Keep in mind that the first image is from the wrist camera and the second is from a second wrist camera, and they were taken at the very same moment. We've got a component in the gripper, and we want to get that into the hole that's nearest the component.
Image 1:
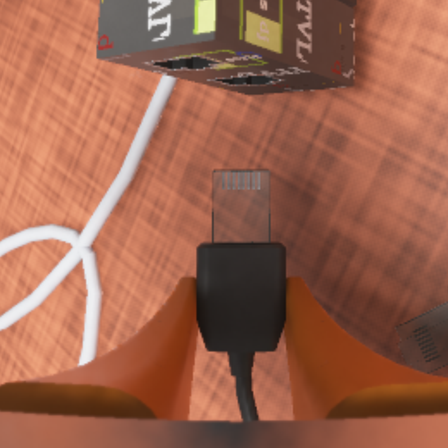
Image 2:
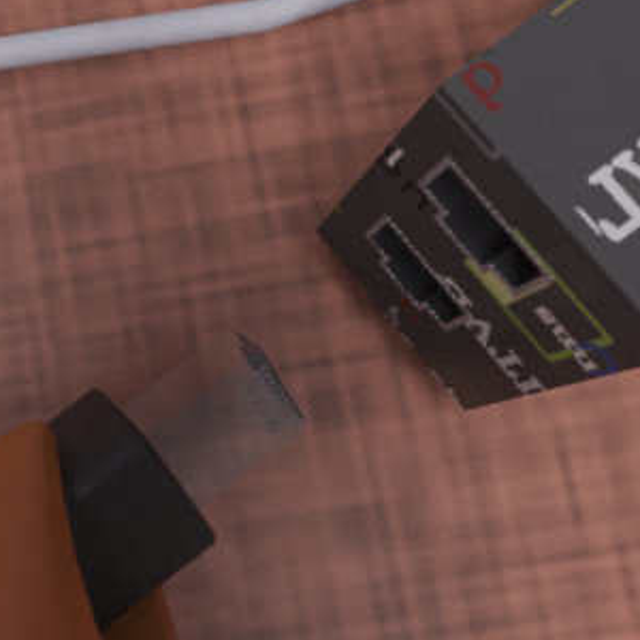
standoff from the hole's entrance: 19 mm
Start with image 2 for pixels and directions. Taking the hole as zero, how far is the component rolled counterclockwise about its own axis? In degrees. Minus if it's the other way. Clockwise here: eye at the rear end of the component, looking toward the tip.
-36
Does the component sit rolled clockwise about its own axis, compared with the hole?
yes
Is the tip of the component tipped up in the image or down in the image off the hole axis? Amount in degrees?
up, 1°
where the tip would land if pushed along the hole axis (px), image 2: [412, 268]
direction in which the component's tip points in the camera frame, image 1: [0.00, -1.00, 0.08]
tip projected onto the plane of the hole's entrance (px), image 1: [243, 80]
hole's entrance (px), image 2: [416, 274]
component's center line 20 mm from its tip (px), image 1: [241, 267]
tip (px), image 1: [241, 170]
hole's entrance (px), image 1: [246, 80]
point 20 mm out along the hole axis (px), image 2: [264, 386]
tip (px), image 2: [268, 374]
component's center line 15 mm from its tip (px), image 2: [156, 461]
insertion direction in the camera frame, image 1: [0.02, -1.00, 0.08]
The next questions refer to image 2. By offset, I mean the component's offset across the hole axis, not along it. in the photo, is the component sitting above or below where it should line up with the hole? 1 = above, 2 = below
1
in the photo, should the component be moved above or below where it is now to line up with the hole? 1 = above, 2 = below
2
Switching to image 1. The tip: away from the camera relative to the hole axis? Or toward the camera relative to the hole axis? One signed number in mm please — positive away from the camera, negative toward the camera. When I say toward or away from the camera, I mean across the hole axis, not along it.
0
